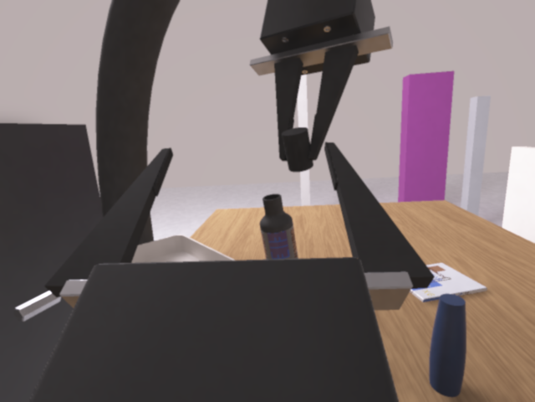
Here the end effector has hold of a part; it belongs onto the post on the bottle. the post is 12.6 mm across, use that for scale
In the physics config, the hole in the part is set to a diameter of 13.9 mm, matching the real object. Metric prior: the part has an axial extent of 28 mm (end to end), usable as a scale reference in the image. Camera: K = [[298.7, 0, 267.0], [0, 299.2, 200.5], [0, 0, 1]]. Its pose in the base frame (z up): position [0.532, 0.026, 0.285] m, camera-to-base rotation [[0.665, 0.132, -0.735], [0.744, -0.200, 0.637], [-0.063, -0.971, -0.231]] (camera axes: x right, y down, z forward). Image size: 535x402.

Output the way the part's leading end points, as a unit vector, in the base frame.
[-0.06, 0.26, -0.96]
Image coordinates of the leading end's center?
(301, 167)
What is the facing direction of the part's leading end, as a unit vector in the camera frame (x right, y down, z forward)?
[0.22, 0.88, 0.43]
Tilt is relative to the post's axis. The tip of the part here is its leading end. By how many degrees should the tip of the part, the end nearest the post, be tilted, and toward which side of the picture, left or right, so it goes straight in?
3° to the left
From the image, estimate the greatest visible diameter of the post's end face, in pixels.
19
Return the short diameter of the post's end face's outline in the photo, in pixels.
6
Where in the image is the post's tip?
(271, 196)
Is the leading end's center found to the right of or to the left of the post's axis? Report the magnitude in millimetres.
23.4 mm right
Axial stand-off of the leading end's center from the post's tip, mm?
8.5 mm
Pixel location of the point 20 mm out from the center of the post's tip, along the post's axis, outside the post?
(266, 167)
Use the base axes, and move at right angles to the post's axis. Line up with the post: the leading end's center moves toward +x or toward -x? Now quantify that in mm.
9.2 mm +x
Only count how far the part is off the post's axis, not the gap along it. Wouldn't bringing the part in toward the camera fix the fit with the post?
Yes
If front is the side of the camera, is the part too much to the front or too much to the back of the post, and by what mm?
Too much to the back, 35.1 mm.
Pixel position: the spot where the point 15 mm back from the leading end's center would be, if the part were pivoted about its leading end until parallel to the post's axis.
(298, 147)
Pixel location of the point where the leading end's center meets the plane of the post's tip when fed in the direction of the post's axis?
(302, 178)
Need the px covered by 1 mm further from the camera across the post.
0.5
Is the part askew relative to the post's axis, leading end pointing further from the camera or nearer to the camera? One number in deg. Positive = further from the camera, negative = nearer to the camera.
8
